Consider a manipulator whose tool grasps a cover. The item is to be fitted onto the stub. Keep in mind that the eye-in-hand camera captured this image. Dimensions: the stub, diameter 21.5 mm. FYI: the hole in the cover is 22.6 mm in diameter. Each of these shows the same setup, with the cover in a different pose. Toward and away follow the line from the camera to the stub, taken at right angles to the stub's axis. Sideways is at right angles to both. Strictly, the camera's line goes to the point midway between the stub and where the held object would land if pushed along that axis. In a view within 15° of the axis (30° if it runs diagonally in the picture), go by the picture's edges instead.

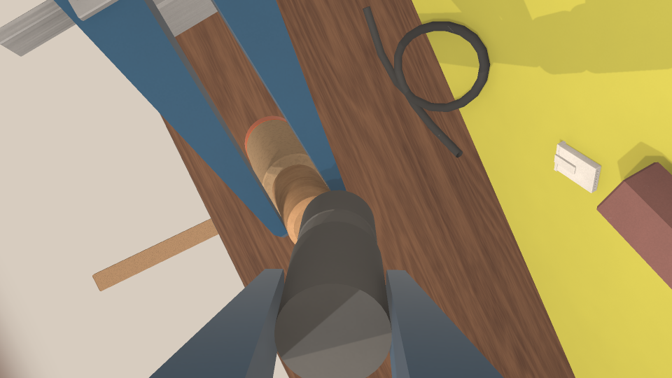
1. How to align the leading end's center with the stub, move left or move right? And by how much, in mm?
Left, 6 mm
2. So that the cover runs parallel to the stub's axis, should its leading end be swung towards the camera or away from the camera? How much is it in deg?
Towards, 9 degrees
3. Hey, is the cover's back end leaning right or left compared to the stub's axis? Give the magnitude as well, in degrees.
Left, 13 degrees
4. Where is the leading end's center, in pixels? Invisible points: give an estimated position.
(338, 224)
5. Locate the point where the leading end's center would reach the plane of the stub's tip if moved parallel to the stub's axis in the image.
(335, 220)

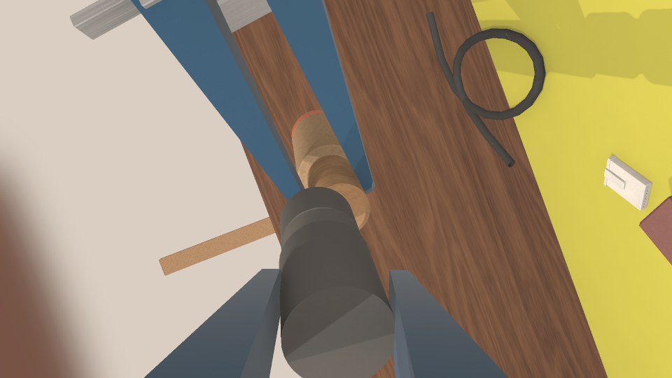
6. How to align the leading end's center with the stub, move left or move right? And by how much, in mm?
Right, 10 mm
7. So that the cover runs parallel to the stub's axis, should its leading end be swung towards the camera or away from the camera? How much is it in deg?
0 degrees
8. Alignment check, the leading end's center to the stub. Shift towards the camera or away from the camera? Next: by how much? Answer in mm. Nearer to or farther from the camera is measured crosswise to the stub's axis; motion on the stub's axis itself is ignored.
Away, 4 mm
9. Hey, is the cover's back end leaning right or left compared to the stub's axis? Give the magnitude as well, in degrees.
0 degrees
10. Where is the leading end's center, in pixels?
(316, 221)
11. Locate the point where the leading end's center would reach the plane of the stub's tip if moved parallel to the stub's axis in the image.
(314, 209)

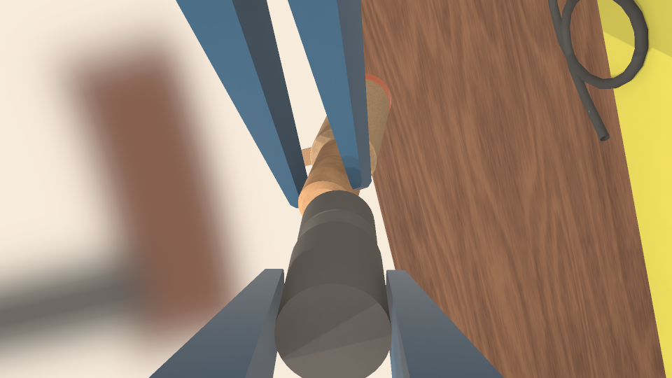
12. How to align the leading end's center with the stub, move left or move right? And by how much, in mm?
Left, 6 mm
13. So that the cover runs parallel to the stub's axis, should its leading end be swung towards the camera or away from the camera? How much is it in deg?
Towards, 14 degrees
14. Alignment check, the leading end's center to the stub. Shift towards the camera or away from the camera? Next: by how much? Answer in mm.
Away, 3 mm
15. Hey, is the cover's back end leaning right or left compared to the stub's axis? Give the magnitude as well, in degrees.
Right, 5 degrees
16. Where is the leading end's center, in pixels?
(338, 224)
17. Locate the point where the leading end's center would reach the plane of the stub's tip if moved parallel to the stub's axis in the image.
(343, 207)
